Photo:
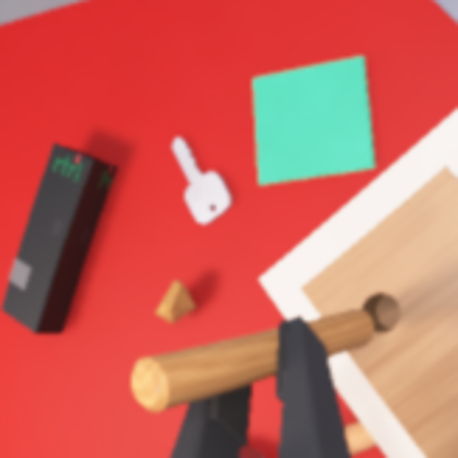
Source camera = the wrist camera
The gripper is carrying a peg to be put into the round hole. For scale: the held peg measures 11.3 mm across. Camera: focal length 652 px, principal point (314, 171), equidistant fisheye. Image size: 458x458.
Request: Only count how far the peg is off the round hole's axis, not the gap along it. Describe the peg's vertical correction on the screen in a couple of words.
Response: Move it up
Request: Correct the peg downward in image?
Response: No
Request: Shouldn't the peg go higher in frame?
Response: Yes
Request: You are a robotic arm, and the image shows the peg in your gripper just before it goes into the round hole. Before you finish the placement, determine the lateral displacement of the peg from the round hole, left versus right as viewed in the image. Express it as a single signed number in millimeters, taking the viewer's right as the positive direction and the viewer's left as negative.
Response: -2.8 mm
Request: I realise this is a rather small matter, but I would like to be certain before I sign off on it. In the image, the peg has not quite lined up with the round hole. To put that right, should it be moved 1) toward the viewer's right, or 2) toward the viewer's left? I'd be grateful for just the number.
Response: 1
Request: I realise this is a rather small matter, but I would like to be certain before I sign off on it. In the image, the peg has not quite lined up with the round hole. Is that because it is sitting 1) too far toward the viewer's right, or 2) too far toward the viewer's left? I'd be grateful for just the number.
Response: 2
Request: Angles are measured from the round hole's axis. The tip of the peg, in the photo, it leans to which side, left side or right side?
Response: right
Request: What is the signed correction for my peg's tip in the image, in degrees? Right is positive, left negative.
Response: -16.6°
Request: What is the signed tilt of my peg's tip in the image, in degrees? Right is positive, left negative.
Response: 16.6°
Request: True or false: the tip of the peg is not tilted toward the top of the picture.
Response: False
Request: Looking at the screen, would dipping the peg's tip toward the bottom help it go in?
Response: Yes
